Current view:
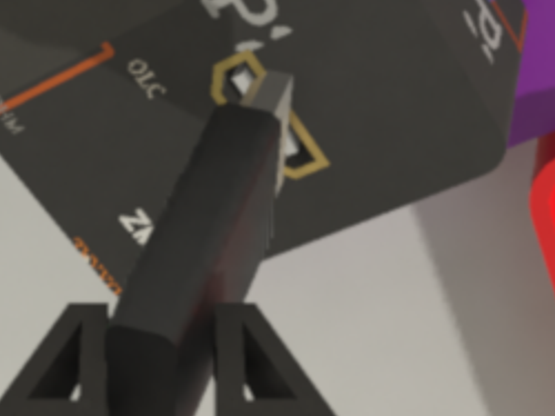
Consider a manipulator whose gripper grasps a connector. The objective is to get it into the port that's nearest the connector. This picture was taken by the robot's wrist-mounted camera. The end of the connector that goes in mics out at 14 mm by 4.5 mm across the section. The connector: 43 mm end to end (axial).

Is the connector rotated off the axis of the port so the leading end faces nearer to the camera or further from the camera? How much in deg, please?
Nearer, 1°
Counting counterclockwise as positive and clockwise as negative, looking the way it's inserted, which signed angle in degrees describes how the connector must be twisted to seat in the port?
37°
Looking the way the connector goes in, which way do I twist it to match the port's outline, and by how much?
Counterclockwise, 37°
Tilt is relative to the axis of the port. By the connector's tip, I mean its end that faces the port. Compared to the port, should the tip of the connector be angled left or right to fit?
Left.
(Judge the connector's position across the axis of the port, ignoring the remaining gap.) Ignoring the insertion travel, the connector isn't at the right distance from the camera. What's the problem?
It's too close to the camera.
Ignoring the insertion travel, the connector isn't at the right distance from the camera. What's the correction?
Move it farther from the camera.
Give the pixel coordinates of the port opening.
(263, 119)
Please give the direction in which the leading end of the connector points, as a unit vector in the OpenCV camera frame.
[0.31, -0.66, 0.68]
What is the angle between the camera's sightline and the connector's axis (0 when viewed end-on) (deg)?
37°
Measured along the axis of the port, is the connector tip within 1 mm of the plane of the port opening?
No
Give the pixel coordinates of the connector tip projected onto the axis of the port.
(256, 138)
